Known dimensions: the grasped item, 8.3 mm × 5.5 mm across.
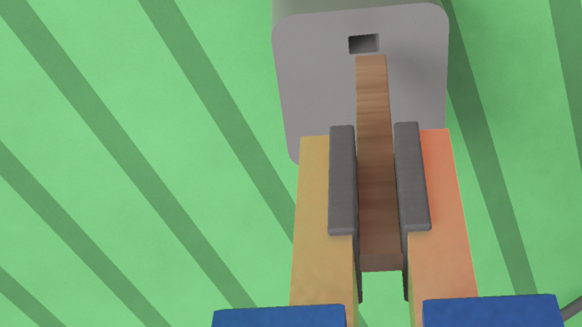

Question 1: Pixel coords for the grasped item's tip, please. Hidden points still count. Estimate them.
[370, 63]
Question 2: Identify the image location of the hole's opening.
[363, 44]
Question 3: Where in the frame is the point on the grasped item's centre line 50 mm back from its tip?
[377, 196]
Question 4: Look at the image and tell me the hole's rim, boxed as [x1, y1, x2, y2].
[347, 33, 379, 54]
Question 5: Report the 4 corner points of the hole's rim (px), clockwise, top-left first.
[347, 36], [379, 33], [379, 51], [349, 54]
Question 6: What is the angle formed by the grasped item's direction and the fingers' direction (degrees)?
0.0 degrees
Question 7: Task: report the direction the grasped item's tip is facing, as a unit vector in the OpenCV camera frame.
[-0.02, -0.69, 0.73]
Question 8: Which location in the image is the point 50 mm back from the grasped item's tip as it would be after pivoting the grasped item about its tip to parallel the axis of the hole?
[397, 184]
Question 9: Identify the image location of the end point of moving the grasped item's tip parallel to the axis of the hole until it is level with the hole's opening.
[366, 43]
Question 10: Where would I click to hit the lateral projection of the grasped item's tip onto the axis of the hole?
[368, 64]
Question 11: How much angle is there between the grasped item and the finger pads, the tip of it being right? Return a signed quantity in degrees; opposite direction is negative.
0.0
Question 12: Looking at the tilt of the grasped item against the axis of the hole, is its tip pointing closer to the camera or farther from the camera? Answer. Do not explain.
Closer
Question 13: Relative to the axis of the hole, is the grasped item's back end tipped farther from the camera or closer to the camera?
Farther
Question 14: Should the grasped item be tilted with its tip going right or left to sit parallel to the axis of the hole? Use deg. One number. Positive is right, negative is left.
-5.4
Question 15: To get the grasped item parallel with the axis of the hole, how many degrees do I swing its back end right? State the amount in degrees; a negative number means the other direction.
5.4
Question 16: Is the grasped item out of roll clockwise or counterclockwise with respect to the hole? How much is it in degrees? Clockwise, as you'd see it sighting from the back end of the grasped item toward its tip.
Counterclockwise, 0.6 degrees
